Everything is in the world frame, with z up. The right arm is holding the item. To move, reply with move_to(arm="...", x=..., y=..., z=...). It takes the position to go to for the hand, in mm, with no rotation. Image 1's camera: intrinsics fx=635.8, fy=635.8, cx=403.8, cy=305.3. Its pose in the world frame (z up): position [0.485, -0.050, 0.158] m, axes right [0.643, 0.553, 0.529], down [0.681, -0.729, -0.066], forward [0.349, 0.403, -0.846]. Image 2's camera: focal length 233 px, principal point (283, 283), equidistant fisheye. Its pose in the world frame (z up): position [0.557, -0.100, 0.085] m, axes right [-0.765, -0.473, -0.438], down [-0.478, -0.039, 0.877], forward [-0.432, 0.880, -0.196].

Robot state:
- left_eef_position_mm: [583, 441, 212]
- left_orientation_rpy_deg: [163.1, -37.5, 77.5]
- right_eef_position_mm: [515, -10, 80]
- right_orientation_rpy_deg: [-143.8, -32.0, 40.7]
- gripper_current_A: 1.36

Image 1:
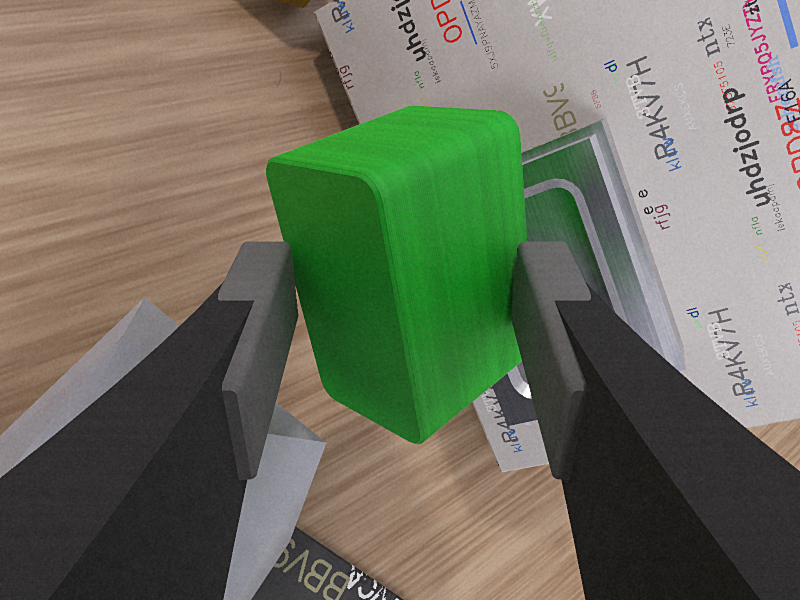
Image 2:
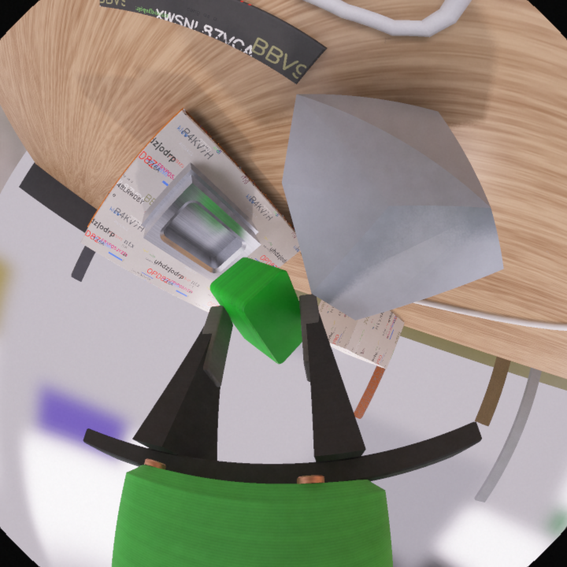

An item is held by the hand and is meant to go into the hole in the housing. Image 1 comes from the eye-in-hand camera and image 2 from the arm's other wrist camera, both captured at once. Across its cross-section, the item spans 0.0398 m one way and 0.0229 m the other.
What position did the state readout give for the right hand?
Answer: [515, -10, 80]
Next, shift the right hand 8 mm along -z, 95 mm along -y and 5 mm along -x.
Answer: move_to(arm="right", x=510, y=-105, z=72)
